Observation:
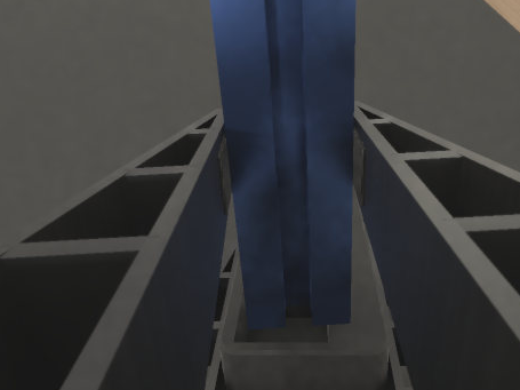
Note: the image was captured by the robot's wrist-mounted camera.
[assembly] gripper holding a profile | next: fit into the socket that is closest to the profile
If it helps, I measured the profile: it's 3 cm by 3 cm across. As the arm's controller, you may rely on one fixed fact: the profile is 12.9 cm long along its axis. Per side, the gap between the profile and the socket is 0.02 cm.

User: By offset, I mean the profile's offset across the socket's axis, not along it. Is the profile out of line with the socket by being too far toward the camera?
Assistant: Yes
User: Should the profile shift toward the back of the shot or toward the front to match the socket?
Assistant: Toward the back
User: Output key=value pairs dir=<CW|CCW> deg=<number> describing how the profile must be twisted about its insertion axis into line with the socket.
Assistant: dir=CW deg=4
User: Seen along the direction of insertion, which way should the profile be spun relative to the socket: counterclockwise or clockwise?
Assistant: It should be spun clockwise.
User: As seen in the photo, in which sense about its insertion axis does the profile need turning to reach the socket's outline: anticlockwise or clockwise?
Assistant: clockwise
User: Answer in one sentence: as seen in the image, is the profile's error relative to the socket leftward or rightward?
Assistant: Its error is rightward.
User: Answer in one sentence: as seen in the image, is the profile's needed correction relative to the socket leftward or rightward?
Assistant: Its needed correction is leftward.
